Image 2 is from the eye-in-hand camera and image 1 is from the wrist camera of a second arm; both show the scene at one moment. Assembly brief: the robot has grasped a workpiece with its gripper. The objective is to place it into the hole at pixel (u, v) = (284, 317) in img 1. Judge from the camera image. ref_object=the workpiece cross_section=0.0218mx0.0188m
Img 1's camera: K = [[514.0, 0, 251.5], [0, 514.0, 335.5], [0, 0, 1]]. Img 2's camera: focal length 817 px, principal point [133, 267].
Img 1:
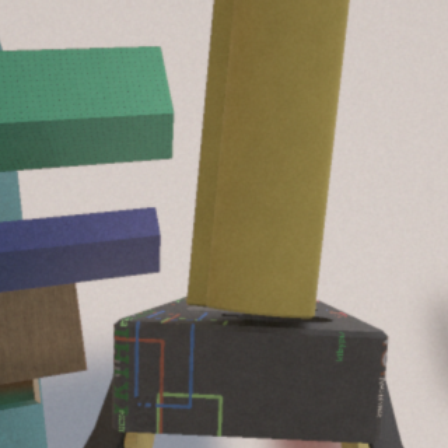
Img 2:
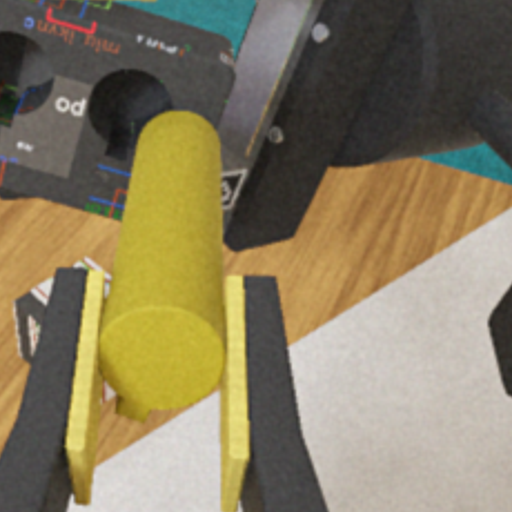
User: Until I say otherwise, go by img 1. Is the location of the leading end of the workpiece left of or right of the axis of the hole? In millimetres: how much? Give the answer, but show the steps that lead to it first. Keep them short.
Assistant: Tip at [259, 312], hole at [284, 317]
Gap along the axis ≈ 1.8 mm
Pushed straight in, it lands at [259, 323]
Its miss has a component of 25.2 px left
Scale that way ≈ 5.4 px/mm
Offset = 25.2 / 5.4 = 4.7 mm
=> Left, 4.7 mm
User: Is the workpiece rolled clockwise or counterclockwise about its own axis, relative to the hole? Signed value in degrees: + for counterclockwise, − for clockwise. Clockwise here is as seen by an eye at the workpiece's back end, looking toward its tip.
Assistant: -5
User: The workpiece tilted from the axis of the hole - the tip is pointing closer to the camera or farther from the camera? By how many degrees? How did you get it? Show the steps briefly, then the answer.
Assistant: If it were straight, the workpiece would be seen about 86° from end-on
It's seen about 88° from end-on
Its back end leans 88 - 86 = 2° farther from the camera, so its tip points closer to the camera
=> Closer, 2°
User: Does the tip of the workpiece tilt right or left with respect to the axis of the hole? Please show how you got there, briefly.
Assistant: Tip at [259, 312]
30 mm back along its center line: [278, 133]
If it were straight, that would be at [268, 131]
The difference has a component of 10.1 px right
At about 6.02 px/mm, that's 10.1 / 6.02 = 1.7 mm
Its back end leans asin(1.7 / 30) = 3° that way, so its tip points left
=> Left
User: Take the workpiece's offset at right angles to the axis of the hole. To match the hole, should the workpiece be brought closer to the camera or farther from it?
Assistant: Farther
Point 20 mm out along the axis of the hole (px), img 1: [290, 214]
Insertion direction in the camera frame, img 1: [-0.04, 0.99, 0.12]
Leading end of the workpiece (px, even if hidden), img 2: [178, 149]
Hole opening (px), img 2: [130, 110]
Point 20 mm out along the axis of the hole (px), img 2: [123, 150]
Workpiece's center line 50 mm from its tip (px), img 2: [169, 262]
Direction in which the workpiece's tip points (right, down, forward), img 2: [0.08, -0.51, 0.85]
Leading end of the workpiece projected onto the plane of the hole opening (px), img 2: [179, 146]
